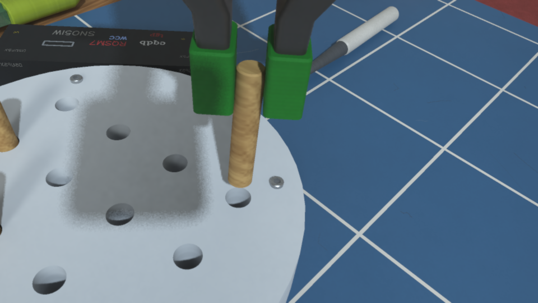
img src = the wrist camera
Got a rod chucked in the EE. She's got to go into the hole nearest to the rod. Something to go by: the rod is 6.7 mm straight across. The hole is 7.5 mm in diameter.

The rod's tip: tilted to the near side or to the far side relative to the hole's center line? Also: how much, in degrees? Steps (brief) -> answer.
If it were straight, the rod would be seen about 40° from end-on
It's seen about 44° from end-on
Its top leans 44 - 40 = 4° to the far side, so its tip points to the near side
=> near side, 4 degrees
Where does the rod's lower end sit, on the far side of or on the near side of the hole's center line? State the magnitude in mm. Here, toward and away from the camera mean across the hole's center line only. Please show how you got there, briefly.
Tip at (239, 180), hole at (238, 197)
Gap along the axis ≈ 7.9 mm
Pushed straight in, it lands at (238, 197)
Its miss has a component of 0.3 px to the near side
Scale that way ≈ 2.75 px/mm
Offset = 0.3 / 2.75 = 0.1 mm
=> near side, 0.1 mm
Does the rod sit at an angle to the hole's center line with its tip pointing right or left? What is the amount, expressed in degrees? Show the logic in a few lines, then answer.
Tip at (239, 180)
30 mm back along its center line: (249, 89)
If it were straight, that would be at (245, 94)
The difference has a component of 3.7 px right
At about 4.4 px/mm, that's 3.7 / 4.4 = 0.8 mm
Its top leans asin(0.8 / 30) = 2° that way, so its tip points left
=> left, 2 degrees
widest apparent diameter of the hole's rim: 26 px
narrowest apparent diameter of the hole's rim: 20 px
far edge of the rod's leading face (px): (240, 171)
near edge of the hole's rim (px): (237, 207)
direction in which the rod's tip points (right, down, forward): [-0.12, 0.74, 0.67]
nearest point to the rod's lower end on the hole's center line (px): (239, 179)
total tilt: 4 degrees
